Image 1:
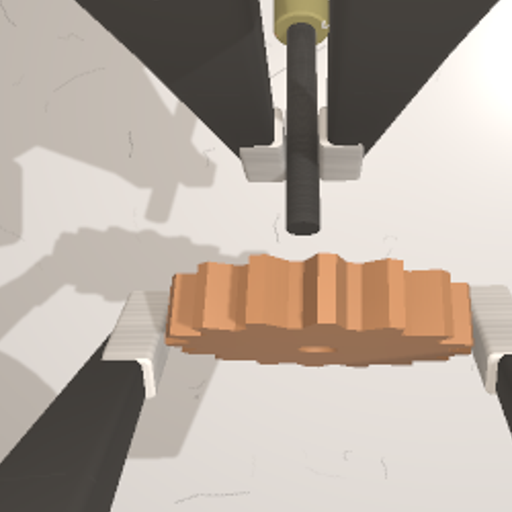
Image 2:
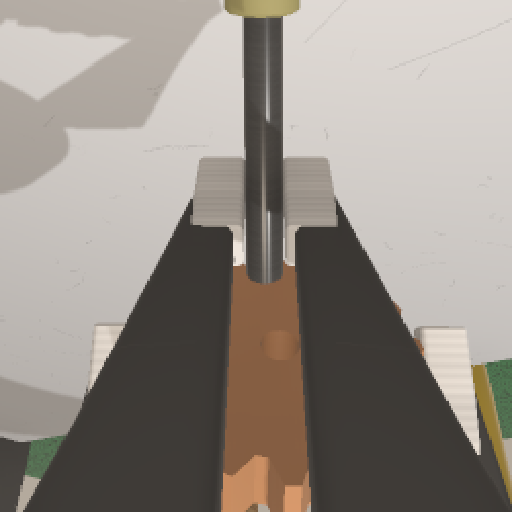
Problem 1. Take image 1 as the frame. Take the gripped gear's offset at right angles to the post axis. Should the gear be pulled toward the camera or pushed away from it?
pushed
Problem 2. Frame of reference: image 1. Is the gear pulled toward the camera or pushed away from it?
pulled
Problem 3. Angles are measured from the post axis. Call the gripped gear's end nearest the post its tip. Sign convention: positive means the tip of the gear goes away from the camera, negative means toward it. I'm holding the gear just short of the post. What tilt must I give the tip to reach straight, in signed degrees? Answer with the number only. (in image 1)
6
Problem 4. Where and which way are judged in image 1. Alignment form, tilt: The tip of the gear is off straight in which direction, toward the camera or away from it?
The tip is off straight by 6° toward the camera.
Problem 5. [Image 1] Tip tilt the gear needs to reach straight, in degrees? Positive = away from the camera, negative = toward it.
+6°
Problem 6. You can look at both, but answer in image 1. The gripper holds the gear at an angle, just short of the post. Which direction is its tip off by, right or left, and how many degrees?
Right, 2 degrees
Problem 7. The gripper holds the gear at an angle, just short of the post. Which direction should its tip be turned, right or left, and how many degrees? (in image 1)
Left, 2 degrees
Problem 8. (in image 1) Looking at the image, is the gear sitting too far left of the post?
No
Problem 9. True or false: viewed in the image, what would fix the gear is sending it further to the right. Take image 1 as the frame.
False
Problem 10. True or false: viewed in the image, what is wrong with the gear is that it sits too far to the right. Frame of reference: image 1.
True
